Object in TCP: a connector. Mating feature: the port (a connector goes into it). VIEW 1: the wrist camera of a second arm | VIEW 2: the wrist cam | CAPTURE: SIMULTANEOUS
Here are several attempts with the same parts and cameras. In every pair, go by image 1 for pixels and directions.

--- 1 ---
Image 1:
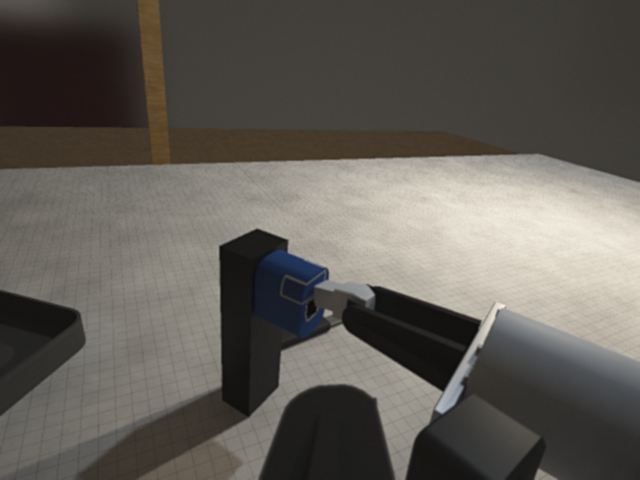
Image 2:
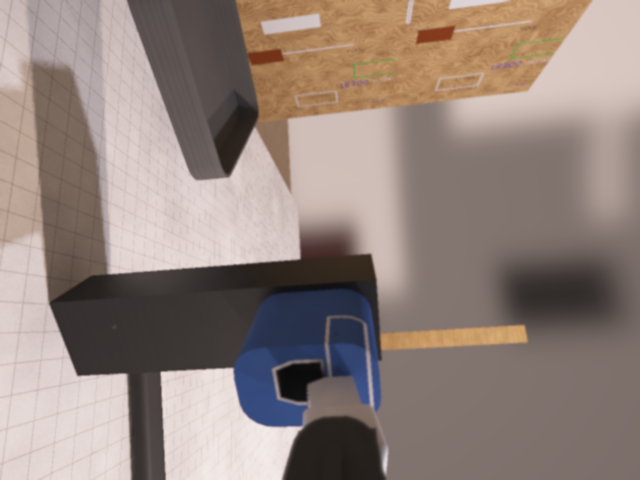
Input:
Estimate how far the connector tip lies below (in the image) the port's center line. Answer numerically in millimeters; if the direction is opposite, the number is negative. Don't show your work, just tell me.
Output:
-8.7
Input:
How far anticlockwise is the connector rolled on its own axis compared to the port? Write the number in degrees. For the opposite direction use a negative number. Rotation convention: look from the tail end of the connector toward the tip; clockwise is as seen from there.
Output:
-8
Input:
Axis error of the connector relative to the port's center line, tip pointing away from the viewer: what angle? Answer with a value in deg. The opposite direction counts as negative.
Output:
+8
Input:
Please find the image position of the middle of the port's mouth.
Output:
[312, 307]

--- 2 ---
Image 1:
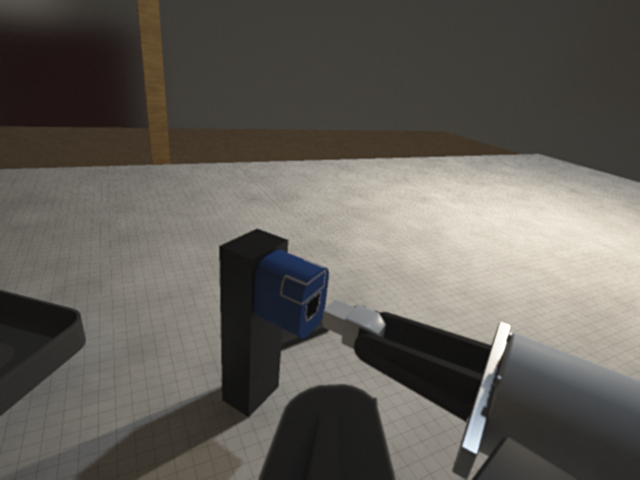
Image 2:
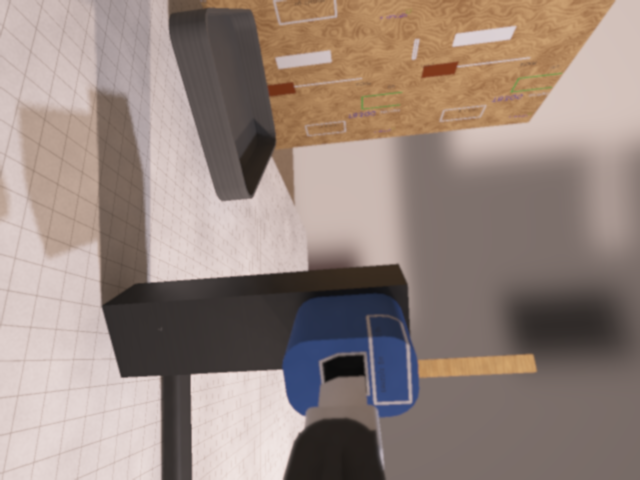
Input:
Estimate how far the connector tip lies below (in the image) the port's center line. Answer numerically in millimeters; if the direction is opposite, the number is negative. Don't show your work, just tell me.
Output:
0.0
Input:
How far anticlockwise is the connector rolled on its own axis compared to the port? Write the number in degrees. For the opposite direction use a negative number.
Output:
0
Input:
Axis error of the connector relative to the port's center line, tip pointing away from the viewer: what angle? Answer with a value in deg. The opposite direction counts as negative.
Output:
0
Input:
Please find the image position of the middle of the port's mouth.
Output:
[312, 307]

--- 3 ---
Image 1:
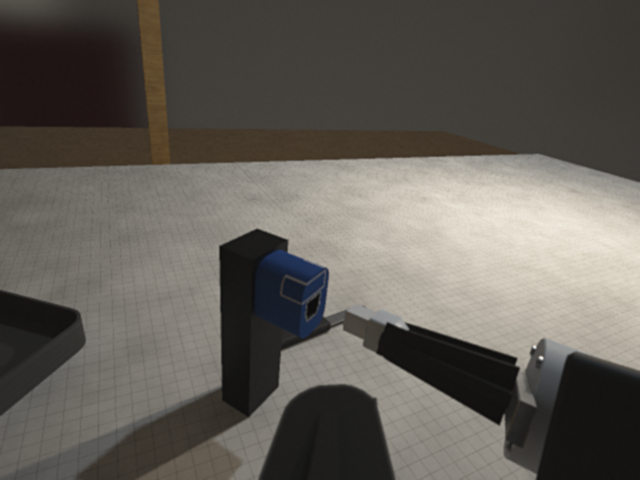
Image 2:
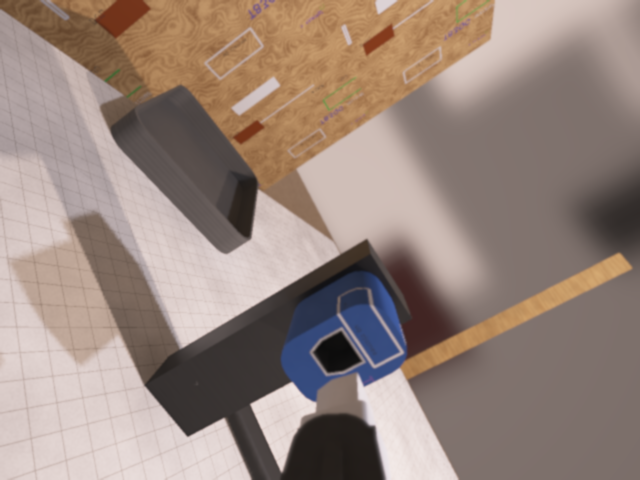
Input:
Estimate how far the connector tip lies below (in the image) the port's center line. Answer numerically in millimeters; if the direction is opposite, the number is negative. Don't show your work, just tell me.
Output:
-2.9
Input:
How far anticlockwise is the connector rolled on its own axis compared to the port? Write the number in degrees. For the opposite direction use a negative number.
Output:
-11
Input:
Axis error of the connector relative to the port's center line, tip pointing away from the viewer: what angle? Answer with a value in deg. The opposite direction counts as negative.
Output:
0
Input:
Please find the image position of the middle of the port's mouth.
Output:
[312, 307]

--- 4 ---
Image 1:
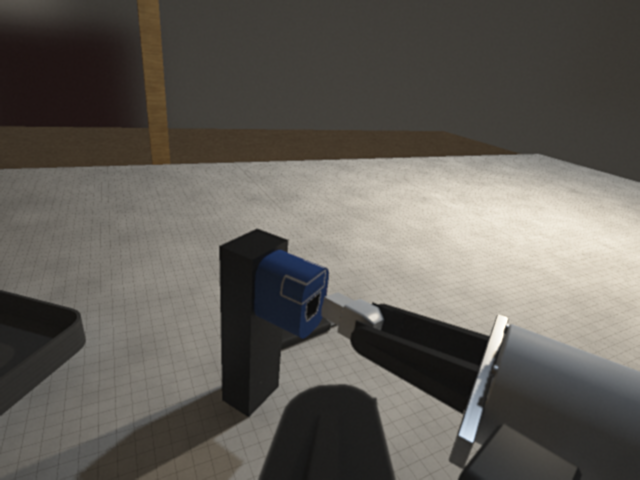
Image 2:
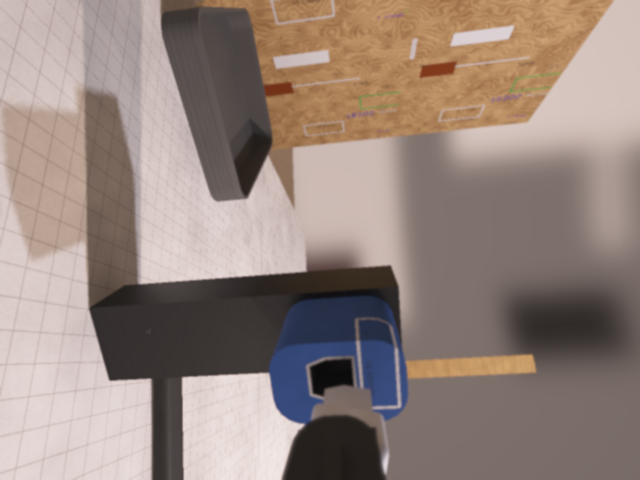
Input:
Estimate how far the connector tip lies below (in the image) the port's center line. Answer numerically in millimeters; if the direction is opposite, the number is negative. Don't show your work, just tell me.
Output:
-5.1
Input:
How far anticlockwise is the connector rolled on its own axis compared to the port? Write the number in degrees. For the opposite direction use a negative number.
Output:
-12
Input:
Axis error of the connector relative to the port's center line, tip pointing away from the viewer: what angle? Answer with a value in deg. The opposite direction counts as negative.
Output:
+6
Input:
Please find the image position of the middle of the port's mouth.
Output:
[312, 307]
